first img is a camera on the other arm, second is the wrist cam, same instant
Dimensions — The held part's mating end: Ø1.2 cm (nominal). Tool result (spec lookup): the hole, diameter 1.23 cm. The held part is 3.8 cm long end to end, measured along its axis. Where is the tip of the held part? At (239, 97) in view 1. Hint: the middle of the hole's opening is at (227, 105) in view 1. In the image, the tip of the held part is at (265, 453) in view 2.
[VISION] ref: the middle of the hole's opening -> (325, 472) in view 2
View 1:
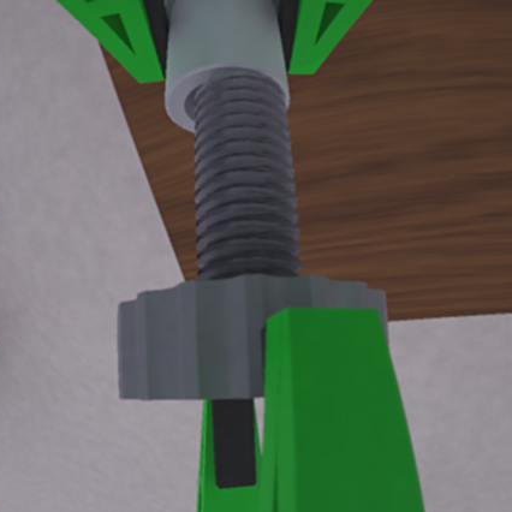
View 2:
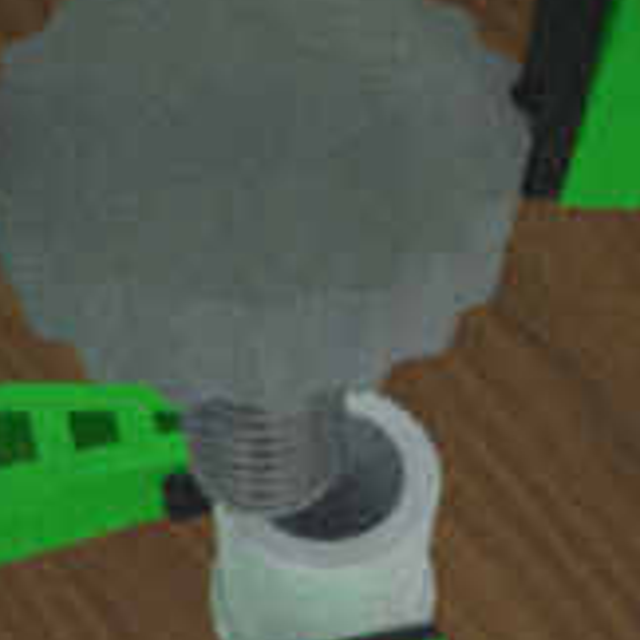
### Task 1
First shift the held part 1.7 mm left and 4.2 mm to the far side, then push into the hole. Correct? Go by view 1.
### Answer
Yes. It's already straight, so go ahead.
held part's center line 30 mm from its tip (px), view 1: (252, 321)
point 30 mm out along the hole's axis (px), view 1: (236, 309)
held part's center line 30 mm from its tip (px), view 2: (252, 196)
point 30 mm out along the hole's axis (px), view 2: (333, 226)
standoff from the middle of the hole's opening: 2.1 mm
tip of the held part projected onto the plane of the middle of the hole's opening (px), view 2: (266, 467)
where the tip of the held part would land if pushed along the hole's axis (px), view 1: (238, 86)
